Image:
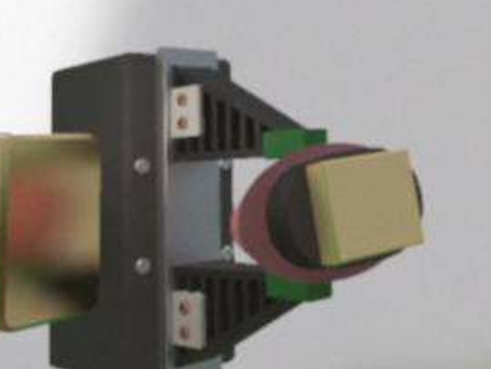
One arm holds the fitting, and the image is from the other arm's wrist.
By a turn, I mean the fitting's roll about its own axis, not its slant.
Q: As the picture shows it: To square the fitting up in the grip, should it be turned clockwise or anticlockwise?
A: Clockwise
